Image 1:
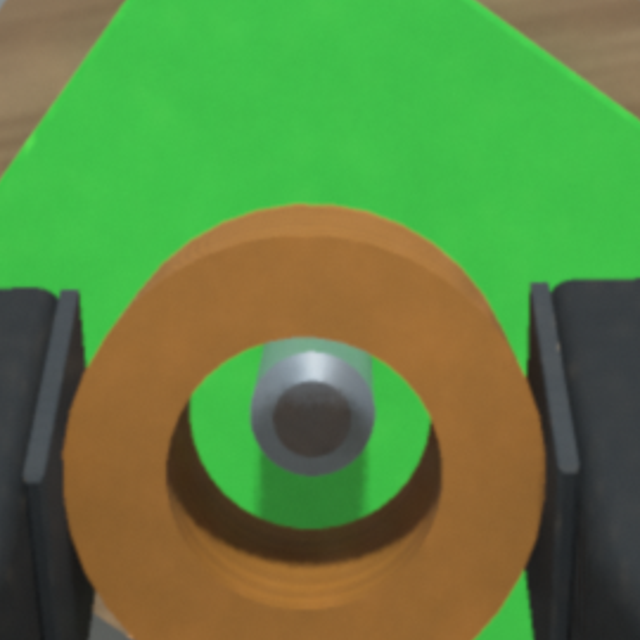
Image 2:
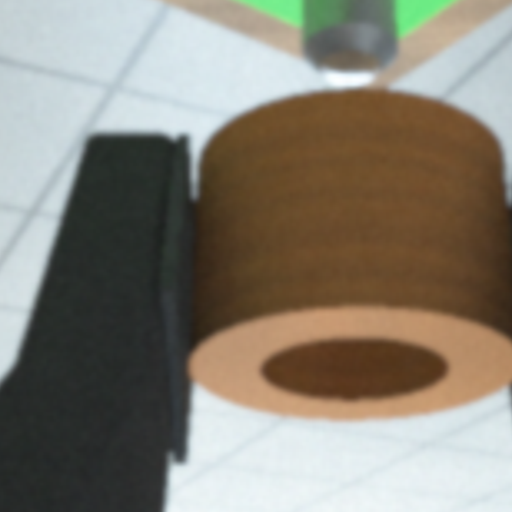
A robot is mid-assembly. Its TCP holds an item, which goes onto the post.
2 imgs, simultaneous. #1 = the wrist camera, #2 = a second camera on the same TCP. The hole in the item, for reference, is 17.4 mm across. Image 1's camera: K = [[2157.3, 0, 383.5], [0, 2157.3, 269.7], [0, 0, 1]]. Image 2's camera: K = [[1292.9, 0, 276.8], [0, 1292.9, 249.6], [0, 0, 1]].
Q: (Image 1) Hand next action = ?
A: It's lined up and straight, so slide it straight on.
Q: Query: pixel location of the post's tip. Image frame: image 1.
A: (312, 419)
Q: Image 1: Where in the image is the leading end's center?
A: (310, 411)
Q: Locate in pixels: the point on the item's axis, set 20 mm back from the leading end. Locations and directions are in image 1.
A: (304, 470)
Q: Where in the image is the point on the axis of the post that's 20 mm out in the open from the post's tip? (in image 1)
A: (307, 475)
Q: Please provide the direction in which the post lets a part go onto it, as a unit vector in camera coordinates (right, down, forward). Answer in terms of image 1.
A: [-0.02, -0.12, 0.99]
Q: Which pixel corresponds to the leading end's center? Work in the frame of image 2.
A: (350, 168)
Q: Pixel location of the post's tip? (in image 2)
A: (350, 67)
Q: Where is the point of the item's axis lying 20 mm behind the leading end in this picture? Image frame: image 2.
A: (354, 358)
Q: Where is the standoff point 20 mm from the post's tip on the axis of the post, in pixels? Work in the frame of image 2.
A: (354, 247)
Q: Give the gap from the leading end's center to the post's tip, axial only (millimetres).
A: 10 mm
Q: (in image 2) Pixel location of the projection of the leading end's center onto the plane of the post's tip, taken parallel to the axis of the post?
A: (348, 80)
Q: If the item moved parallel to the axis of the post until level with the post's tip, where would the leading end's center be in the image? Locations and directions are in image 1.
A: (312, 386)
